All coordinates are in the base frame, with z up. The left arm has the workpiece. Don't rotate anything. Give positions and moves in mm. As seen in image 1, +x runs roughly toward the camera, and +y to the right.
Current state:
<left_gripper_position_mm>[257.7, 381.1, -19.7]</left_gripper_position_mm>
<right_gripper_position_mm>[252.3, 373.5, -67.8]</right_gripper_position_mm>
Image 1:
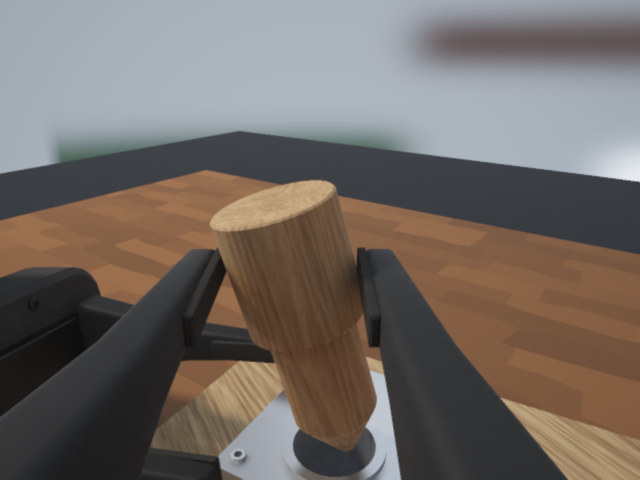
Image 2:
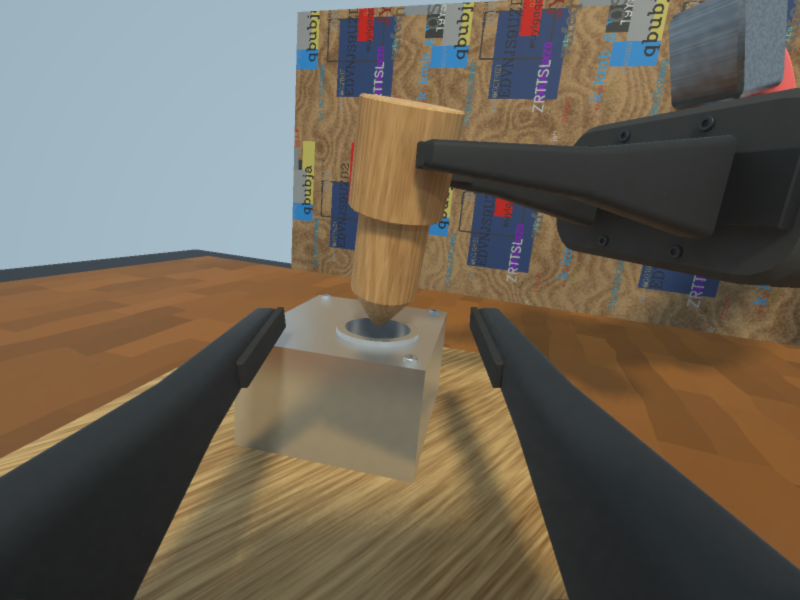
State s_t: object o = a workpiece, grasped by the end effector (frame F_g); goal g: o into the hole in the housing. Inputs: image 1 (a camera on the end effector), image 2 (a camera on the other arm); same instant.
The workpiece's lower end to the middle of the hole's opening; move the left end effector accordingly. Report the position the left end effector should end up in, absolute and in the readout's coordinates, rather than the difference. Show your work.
Now at [257.7, 381.1, -19.7]
Move by [-1.4, -3.6, -0.8]
x: 257.7 - 1.4 = 256.3
y: 381.1 - 3.6 = 377.5
z: -19.7 - 0.8 = -20.5
Final answer: [256.3, 377.5, -20.5]
